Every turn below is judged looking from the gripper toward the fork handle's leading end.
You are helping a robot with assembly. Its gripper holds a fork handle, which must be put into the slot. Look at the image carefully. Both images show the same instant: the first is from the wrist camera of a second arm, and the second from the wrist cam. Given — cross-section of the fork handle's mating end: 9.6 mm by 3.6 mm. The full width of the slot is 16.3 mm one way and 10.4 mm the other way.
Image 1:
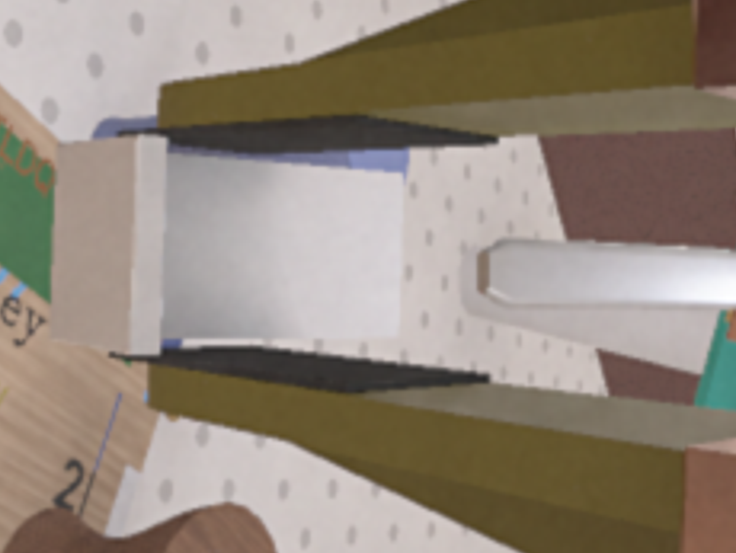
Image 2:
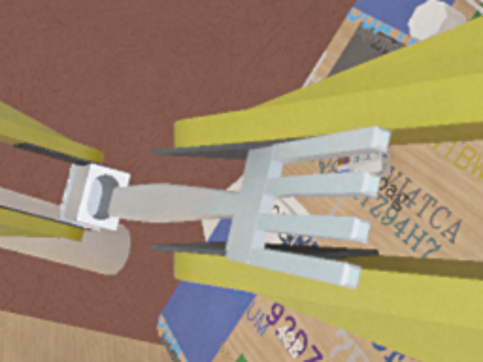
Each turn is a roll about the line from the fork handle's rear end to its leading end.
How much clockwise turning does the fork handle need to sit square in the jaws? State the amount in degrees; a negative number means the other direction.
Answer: -14
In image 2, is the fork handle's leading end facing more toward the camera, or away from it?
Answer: away
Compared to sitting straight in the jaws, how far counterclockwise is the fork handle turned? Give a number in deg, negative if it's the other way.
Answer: -14
